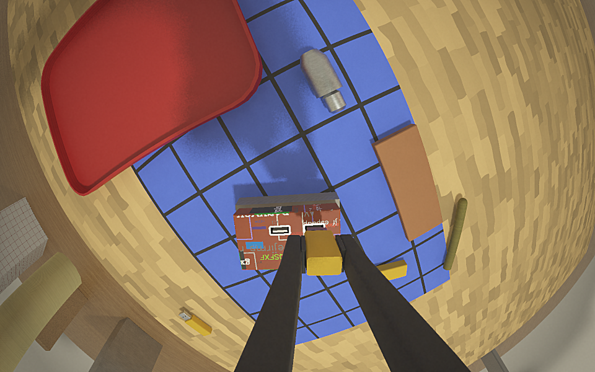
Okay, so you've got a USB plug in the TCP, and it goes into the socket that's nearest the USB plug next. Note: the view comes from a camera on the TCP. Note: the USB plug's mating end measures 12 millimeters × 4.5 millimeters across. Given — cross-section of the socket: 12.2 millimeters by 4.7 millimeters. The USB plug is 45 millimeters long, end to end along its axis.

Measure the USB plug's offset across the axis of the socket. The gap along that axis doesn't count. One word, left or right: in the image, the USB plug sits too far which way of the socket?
right

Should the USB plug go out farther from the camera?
Yes
